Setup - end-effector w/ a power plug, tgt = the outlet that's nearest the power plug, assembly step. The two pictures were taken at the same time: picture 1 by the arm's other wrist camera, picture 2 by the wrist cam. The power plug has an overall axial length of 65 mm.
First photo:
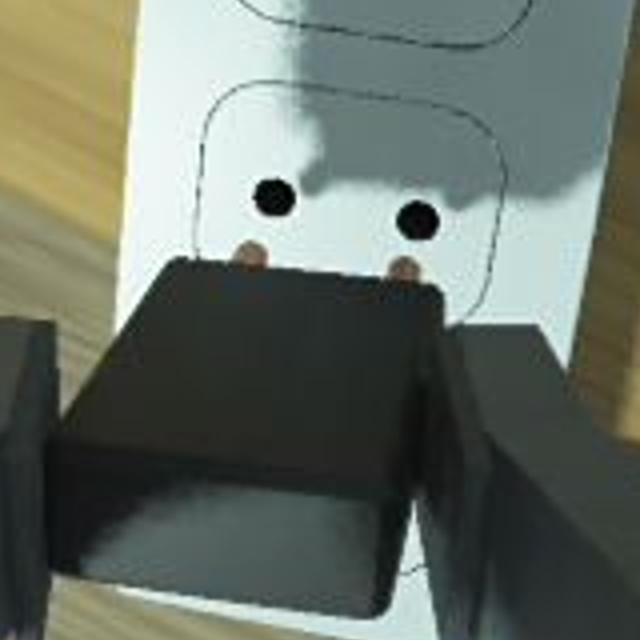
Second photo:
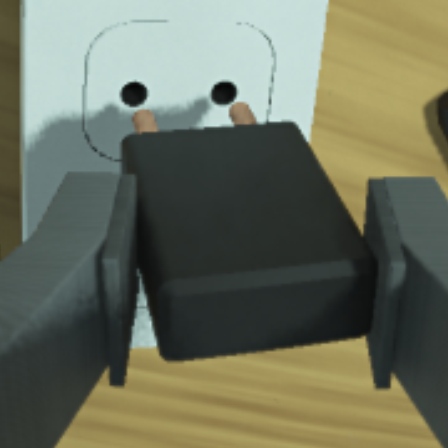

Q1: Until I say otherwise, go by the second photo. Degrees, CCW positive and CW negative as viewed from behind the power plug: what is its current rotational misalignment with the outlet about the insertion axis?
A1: 4.0°
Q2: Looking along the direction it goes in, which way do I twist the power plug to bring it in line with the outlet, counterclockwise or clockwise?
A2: Twist it 4.0° clockwise.
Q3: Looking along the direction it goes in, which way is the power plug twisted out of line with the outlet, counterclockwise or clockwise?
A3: It's twisted 4.0° counterclockwise out of line.
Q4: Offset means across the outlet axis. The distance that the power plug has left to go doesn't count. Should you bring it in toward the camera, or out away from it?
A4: Out away from it
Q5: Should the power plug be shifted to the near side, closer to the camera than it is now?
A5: No
